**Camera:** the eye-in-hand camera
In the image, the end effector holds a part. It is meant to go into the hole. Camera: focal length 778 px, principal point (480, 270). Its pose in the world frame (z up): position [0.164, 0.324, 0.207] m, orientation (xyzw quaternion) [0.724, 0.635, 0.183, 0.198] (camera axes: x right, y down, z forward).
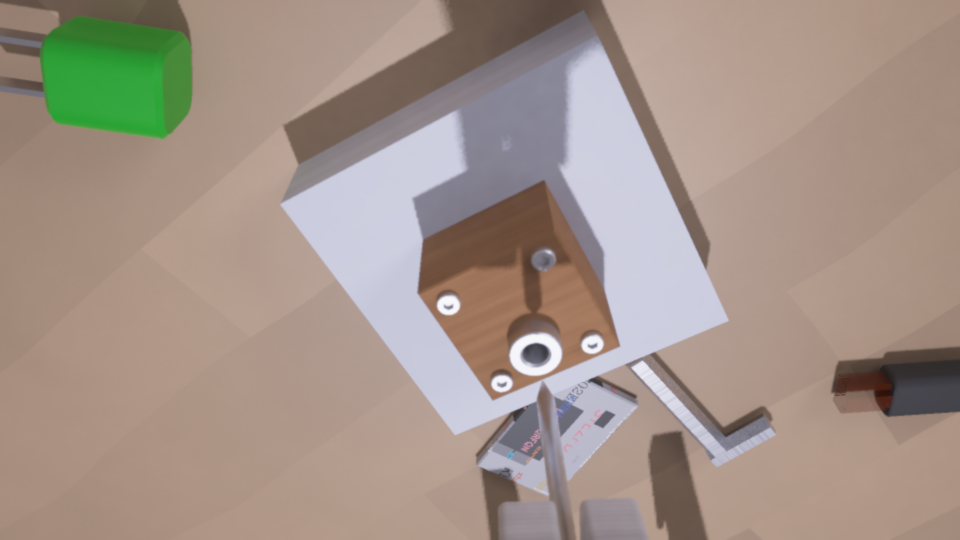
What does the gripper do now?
It's lined up and straight, so push it straight in.
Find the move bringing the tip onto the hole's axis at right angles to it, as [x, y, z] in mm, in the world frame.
[0.8, -0.8, 0.0]
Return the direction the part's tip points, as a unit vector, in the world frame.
[0.00, -0.01, -1.00]
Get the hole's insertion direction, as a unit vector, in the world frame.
[0.00, 0.00, -1.00]
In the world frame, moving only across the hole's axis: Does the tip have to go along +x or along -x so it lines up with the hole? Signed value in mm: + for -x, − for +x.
-1
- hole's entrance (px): (535, 355)
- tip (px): (542, 381)
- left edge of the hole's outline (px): (522, 356)
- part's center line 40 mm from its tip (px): (562, 521)
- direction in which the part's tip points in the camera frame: [-0.02, -0.52, 0.85]
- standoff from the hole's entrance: 11 mm
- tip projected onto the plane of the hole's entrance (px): (539, 352)
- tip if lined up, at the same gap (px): (539, 384)
